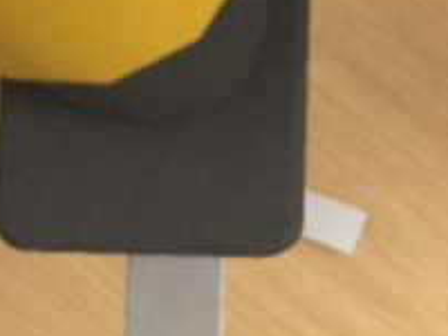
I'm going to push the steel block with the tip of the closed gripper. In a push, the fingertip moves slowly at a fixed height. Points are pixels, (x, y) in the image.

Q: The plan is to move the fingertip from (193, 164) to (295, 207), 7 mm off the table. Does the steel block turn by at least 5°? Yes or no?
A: No
